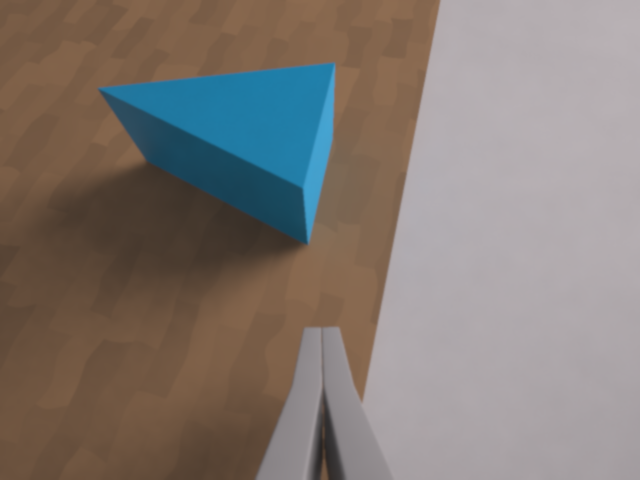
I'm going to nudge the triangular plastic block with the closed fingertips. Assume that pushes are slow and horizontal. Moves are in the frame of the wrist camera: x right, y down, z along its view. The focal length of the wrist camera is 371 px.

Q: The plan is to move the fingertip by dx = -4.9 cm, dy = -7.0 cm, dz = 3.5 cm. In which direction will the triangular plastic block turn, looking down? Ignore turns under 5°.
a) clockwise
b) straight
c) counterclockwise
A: a
